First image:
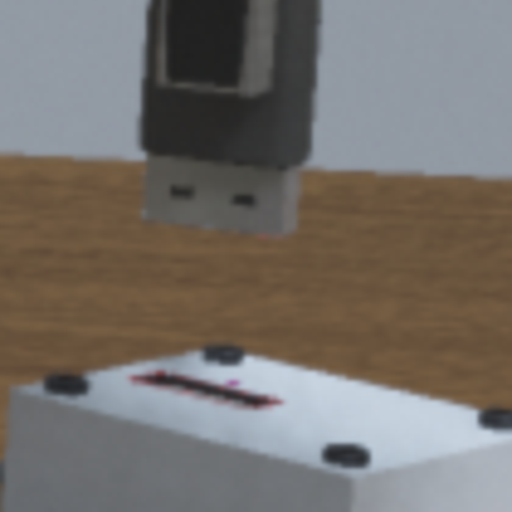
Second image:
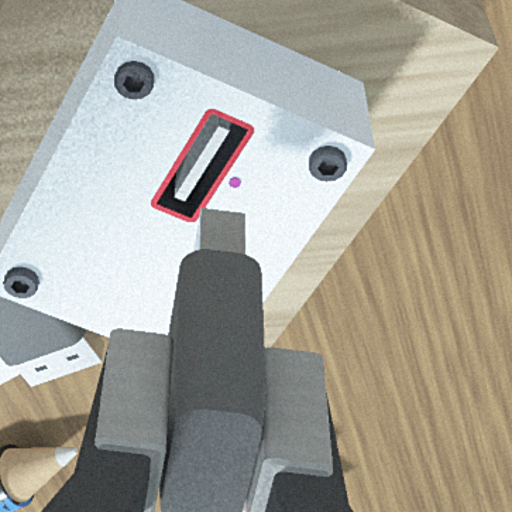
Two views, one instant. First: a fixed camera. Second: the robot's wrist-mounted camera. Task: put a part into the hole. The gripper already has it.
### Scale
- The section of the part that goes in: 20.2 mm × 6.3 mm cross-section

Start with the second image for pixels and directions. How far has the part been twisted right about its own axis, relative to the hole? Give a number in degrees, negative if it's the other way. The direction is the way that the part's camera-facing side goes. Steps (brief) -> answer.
Across its leading end, its midline runs from (191, 260) to (234, 265)
Matched to the hole, that would run from (193, 255) to (232, 270)
So it's rolled about 19° left
Final answer: -19

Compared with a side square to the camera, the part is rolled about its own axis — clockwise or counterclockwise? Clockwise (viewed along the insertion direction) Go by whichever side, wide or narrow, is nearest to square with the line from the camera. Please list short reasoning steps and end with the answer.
Across its leading end, its midline runs from (191, 260) to (234, 265)
Square to the camera, that would run from (191, 262) to (234, 263)
So it's rolled about 7° clockwise
Final answer: clockwise

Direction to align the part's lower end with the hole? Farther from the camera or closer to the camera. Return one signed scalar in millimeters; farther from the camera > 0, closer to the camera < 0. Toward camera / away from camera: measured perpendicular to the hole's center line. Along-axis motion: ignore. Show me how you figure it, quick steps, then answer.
The second image: leading end at (212, 262), hole at (201, 167)
The first image: leading end at (218, 226), hole at (205, 390)
Let g be the gap along the axis, d the offset away from the second image's camera, and s the offset to the right in the second image
s ≈ 2.4 mm
In the second image it looks 13.6 mm out along the axis: 0.61 g + 0.79 d - 0.01 s = 13.6
In the first image it looks 22.6 mm out along the axis: 0.98 g - 0.05 d + 0.21 s = 22.6
Solving: g = 22.5 mm, d = -0.2 mm
Final answer: 0.2

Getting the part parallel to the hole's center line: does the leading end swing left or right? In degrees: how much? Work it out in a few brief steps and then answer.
Leading end at (212, 262)
30 mm back along its center line: (210, 432)
If it were straight, that would be at (207, 432)
The difference has a component of 2.3 px right
At about 8.26 px/mm, that's 2.3 / 8.26 = 0.3 mm
Its rear end leans asin(0.3 / 30) = 1° that way, so its leading end points left
Final answer: right, 1°

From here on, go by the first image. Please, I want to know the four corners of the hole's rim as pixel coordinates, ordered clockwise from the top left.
(132, 379), (162, 373), (279, 401), (248, 408)

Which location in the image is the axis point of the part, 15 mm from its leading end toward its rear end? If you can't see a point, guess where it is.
(226, 118)

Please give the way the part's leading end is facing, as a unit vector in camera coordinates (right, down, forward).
[-0.04, 0.98, 0.19]

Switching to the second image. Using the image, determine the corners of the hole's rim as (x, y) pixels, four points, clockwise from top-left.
(211, 113), (249, 129), (191, 218), (155, 203)

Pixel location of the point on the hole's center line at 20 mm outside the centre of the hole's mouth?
(197, 251)

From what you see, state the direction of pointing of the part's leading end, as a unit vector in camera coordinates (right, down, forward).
[0.04, -0.53, 0.85]

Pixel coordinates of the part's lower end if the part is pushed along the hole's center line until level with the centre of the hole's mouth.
(215, 167)

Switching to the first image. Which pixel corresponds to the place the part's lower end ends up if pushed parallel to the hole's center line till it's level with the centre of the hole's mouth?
(207, 386)
